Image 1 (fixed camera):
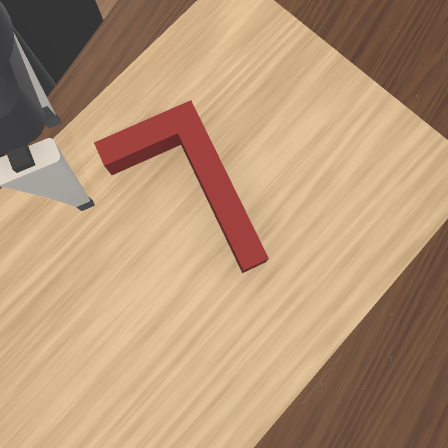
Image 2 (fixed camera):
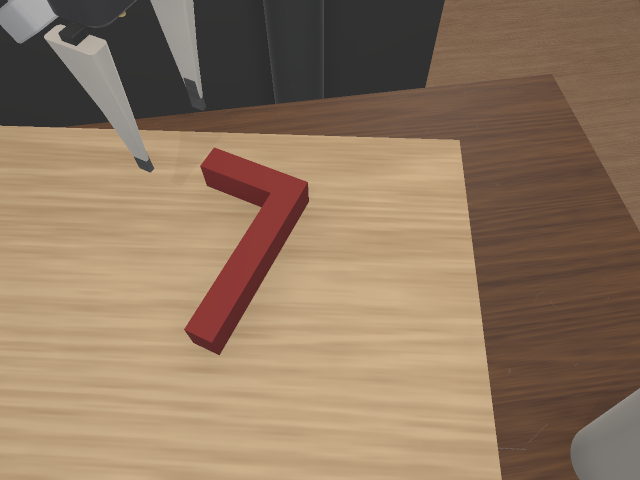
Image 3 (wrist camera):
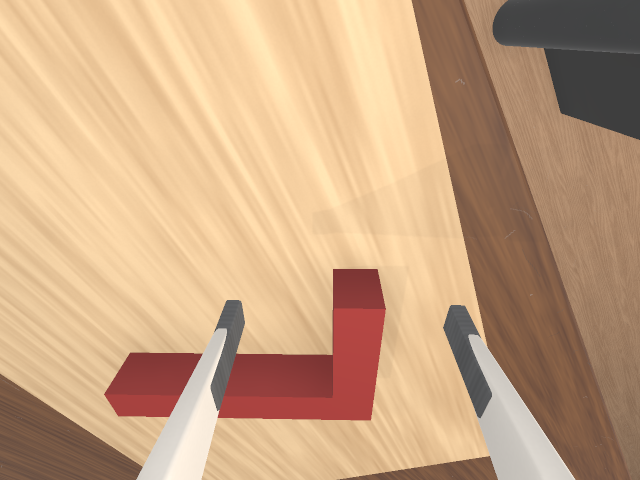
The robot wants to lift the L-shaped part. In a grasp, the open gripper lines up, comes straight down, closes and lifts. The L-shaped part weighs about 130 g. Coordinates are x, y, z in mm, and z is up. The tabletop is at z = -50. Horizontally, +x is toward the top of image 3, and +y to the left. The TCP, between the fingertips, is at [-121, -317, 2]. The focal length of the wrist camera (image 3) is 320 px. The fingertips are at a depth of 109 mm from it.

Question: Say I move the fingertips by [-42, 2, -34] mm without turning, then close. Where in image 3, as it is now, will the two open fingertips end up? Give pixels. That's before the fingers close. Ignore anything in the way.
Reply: [264, 321] and [402, 325]

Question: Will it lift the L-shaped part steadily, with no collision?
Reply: Yes
